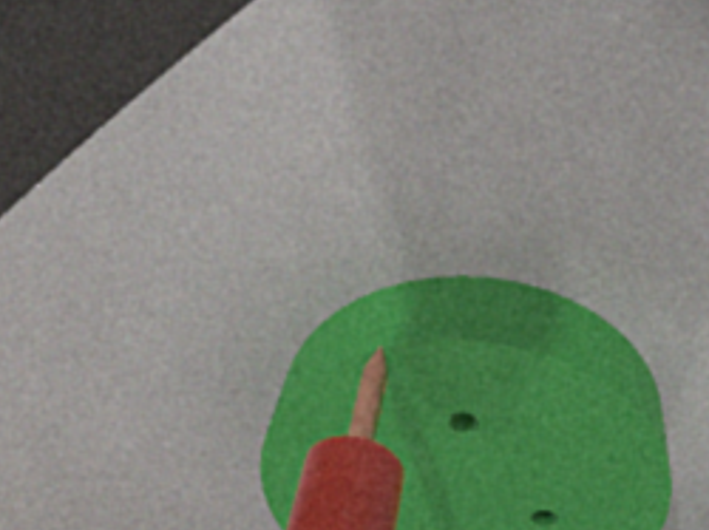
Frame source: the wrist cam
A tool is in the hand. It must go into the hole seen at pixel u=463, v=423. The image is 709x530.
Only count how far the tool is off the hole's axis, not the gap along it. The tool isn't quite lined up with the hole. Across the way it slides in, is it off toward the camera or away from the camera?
toward
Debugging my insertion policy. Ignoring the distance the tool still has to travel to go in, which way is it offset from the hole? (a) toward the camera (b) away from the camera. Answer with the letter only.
a
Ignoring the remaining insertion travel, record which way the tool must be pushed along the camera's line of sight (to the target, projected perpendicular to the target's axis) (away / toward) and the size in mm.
Away, 11.9 mm
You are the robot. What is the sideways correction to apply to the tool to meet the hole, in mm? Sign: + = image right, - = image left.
+13.4 mm
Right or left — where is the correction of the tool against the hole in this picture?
Right
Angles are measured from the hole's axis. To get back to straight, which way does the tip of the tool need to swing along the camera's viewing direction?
Away from the camera
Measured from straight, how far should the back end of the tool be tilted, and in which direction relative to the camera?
2°, toward the camera
